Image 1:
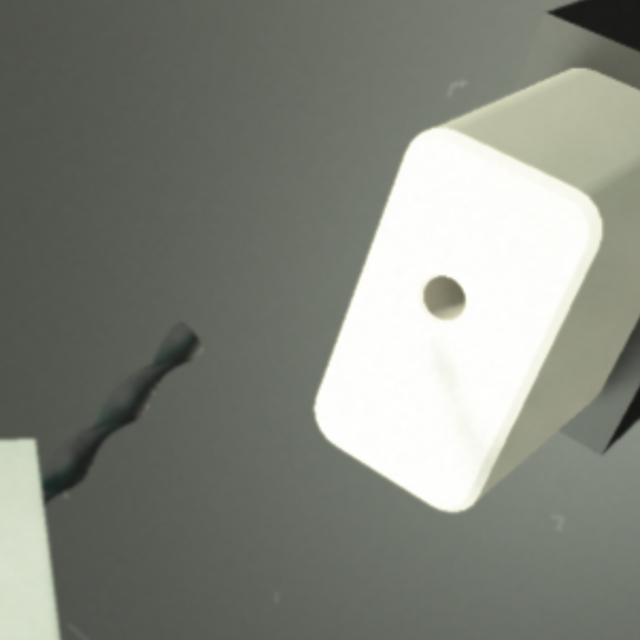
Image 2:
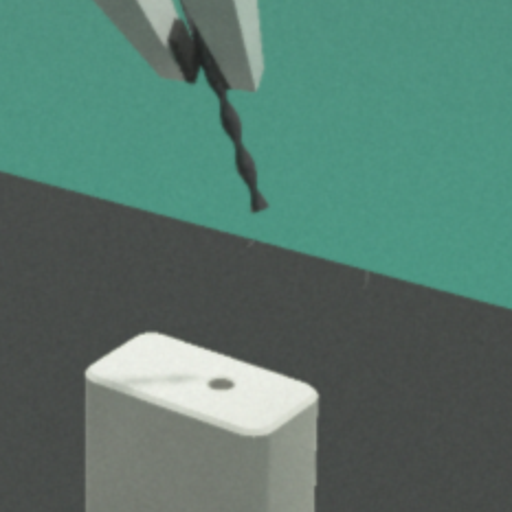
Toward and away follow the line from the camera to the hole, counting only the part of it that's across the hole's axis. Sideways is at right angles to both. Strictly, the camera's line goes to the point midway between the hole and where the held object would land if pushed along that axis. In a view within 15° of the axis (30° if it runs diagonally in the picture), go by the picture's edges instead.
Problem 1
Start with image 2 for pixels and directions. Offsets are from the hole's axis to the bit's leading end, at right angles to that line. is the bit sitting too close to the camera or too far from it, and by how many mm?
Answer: too far from the camera, 10.8 mm

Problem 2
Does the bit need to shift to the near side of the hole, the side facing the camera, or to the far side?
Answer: near

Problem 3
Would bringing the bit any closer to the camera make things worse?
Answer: No

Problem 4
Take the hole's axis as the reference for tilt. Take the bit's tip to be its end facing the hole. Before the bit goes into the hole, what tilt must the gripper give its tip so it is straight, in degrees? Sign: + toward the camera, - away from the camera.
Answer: -6.9°

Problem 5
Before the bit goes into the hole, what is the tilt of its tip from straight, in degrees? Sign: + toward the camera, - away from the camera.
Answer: +6.9°

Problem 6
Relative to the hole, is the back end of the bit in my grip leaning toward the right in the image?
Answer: No

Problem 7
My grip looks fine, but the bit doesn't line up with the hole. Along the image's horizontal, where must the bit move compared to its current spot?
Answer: To the left of it.

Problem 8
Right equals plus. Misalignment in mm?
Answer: 7.9 mm
